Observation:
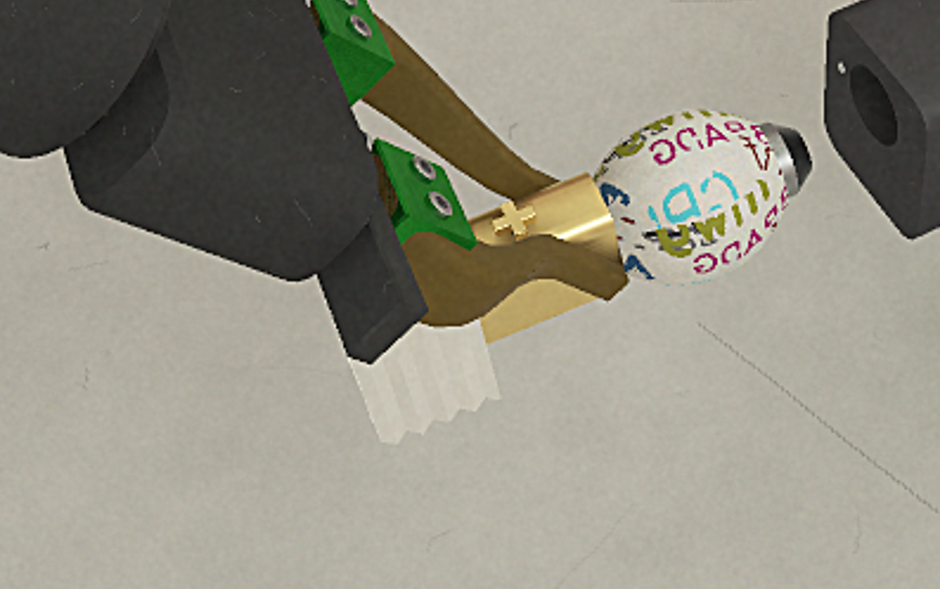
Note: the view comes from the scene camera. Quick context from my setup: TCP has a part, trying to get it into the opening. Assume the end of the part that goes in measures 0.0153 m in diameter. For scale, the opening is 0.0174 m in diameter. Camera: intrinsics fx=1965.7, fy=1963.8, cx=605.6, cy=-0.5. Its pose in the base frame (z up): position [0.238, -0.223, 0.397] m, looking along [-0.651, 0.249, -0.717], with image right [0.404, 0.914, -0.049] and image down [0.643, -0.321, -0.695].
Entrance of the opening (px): [873, 105]

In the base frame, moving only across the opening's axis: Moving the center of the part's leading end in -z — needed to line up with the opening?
No

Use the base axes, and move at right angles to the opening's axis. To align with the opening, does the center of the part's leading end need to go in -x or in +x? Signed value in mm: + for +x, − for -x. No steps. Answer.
0.2
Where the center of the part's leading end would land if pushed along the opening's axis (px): [871, 119]

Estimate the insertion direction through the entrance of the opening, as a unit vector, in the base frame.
[-0.06, 1.00, 0.00]
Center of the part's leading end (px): [801, 150]

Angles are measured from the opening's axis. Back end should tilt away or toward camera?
toward

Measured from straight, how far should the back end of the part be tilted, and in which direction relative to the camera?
5°, toward the camera

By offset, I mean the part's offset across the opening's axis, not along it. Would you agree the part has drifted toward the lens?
No
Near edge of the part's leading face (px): [807, 147]
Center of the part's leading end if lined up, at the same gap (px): [802, 136]

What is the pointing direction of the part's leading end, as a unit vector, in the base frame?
[0.02, 1.00, 0.06]
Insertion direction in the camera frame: [0.89, -0.36, 0.29]
